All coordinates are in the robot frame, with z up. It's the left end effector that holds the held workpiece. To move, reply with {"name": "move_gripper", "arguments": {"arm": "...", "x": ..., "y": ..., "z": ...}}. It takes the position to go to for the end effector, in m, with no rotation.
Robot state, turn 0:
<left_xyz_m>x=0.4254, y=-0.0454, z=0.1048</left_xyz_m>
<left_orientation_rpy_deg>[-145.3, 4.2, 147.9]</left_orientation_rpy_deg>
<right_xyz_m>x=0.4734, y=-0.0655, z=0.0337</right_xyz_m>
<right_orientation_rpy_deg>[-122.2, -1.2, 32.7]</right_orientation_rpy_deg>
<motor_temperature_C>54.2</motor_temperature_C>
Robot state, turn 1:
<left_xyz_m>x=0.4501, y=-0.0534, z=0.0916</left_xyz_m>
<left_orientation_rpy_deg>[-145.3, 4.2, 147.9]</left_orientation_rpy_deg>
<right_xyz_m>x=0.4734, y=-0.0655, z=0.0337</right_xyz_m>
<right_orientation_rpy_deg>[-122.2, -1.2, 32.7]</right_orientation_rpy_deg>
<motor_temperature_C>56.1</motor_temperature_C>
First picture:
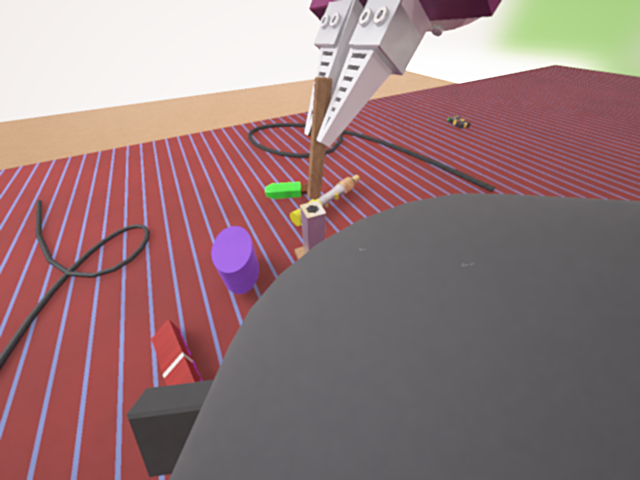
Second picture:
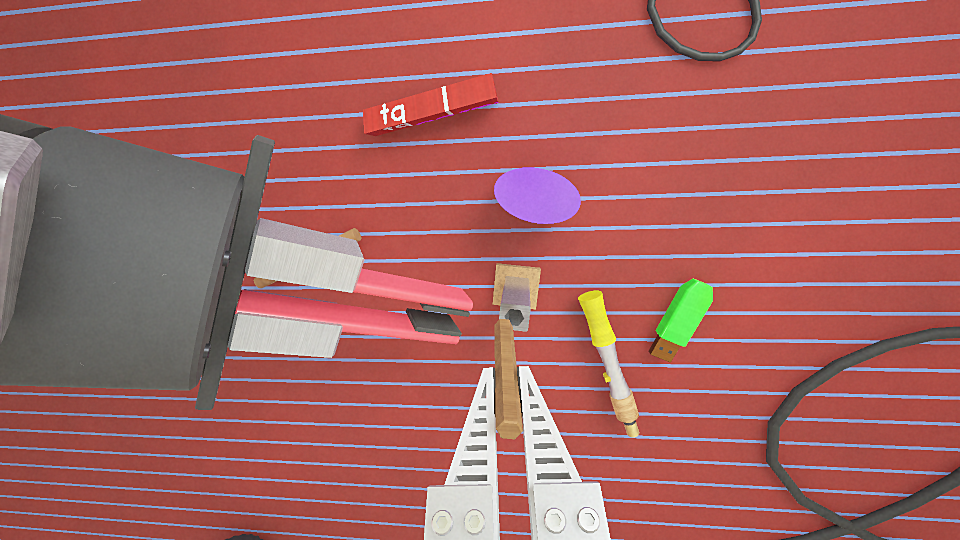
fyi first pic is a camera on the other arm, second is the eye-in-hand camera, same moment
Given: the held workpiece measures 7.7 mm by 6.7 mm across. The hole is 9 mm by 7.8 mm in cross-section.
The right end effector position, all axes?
x=0.4734, y=-0.0655, z=0.0337

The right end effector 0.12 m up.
{"name": "move_gripper", "arguments": {"arm": "right", "x": 0.4734, "y": -0.0655, "z": 0.1537}}

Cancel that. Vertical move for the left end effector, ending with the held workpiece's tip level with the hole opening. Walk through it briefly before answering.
Now at x=0.4501, y=-0.0534, z=0.0916
Move by x=0.0000, y=0.0000, z=-0.0117
x: 0.4501 + 0.0000 = 0.4501
y: -0.0534 + 0.0000 = -0.0534
z: 0.0916 - 0.0117 = 0.0799
Answer: {"name": "move_gripper", "arguments": {"arm": "left", "x": 0.4501, "y": -0.0534, "z": 0.0799}}
